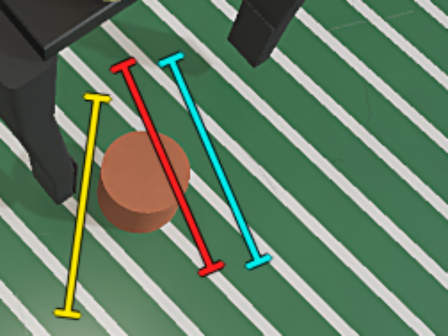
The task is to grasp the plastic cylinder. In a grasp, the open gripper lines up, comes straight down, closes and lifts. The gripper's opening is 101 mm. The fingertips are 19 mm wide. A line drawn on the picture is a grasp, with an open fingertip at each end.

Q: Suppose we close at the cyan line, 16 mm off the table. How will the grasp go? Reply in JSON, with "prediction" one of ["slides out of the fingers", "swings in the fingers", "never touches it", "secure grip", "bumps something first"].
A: {"prediction": "never touches it"}
